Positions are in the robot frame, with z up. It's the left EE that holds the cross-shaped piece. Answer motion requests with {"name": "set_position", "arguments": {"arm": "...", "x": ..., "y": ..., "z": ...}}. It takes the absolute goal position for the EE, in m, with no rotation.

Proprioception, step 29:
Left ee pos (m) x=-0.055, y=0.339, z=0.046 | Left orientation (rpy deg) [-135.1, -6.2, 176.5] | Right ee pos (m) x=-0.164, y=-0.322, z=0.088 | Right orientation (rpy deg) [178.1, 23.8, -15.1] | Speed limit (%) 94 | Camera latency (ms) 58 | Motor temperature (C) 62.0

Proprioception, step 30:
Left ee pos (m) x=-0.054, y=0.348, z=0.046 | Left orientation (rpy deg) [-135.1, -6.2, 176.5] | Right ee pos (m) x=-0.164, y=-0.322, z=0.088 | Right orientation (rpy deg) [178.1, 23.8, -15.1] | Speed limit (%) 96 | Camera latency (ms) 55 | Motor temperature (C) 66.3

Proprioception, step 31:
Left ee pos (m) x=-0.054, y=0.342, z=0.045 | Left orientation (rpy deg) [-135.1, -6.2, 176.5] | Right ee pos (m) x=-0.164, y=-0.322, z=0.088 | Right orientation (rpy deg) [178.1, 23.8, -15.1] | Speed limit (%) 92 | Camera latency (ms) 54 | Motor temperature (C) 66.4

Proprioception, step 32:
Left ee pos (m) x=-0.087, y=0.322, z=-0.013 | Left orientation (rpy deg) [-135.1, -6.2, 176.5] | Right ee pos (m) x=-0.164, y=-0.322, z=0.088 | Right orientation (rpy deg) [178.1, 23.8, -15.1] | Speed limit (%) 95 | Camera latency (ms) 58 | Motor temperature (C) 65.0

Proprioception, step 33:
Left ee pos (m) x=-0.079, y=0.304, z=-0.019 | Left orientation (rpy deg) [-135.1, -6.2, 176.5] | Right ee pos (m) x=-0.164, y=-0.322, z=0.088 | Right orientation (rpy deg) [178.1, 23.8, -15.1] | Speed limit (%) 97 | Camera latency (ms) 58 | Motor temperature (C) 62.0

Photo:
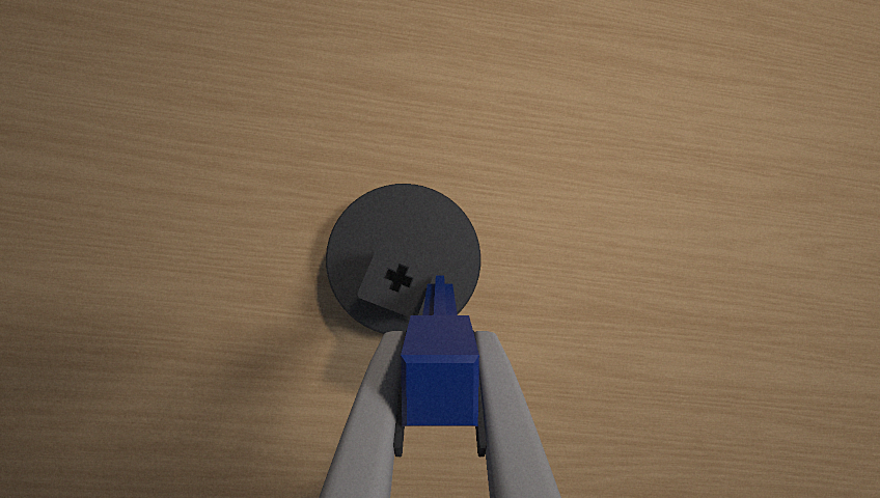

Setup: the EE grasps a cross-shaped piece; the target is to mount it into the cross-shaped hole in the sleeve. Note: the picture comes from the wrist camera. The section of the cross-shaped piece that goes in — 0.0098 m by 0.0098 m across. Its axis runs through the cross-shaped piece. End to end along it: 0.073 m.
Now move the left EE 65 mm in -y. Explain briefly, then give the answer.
Now at x=-0.079, y=0.304, z=-0.019
Move by x=0.000, y=-0.065, z=0.000
x: -0.079 + 0.000 = -0.079
y: 0.304 - 0.065 = 0.239
z: -0.019 + 0.000 = -0.019
=> {"name": "set_position", "arguments": {"arm": "left", "x": -0.079, "y": 0.239, "z": -0.019}}
